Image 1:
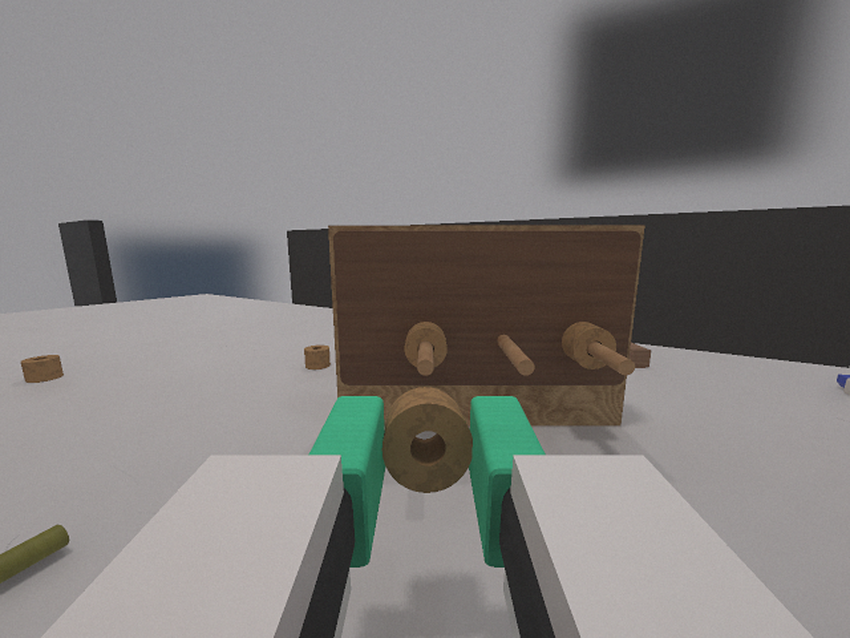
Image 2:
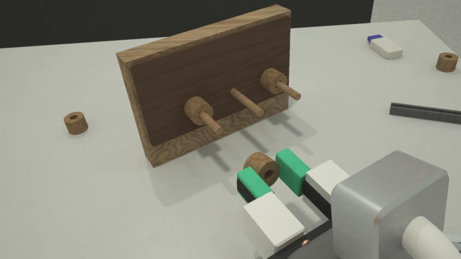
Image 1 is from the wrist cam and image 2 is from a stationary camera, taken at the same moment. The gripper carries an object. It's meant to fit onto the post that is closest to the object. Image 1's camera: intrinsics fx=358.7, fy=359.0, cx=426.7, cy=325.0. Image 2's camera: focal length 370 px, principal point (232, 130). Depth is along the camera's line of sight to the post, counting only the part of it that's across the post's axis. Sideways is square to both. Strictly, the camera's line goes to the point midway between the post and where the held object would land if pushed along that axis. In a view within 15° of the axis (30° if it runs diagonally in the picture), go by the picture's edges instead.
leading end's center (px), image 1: (424, 424)
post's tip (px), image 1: (425, 367)
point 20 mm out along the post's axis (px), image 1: (425, 387)
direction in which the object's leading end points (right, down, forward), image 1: [-0.05, -0.06, 1.00]
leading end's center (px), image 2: (254, 165)
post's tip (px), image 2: (219, 131)
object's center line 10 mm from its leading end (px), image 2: (264, 171)
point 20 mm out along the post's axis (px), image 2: (233, 145)
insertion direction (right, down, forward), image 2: [-0.53, -0.49, 0.69]
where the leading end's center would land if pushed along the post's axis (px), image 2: (219, 130)
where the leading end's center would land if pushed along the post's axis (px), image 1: (425, 366)

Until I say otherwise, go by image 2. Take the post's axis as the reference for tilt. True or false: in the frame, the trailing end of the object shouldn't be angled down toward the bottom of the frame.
False

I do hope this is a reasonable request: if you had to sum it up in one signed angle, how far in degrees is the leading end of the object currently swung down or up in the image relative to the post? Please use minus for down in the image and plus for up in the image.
-6.7°

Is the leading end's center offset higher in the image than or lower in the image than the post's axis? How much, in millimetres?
0.3 mm higher

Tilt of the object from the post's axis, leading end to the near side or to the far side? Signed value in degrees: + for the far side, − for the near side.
5.5

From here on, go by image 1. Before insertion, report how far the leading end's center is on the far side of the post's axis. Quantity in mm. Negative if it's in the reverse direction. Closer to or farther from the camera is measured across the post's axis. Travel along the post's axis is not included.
-0.5
